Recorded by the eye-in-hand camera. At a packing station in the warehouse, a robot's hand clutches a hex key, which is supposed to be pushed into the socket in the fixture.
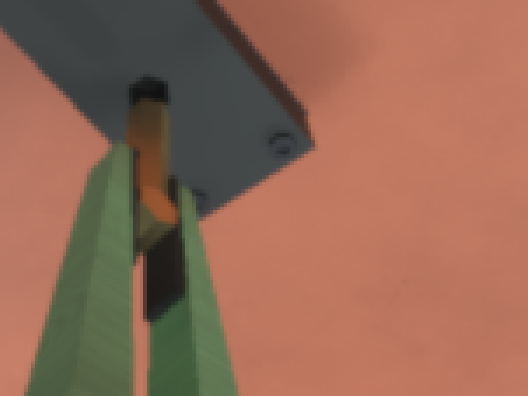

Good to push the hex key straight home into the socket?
Not yet. Roll the hex key 11 degrees clockwise, as seen from its back end. Then guide it straight in.
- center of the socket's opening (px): (149, 95)
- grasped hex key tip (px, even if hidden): (149, 115)
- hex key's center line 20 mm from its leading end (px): (146, 166)
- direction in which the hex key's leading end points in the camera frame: [0.05, -0.52, 0.85]
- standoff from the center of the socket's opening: 9.1 mm
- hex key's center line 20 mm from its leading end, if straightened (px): (149, 165)
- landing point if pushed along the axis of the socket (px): (149, 95)
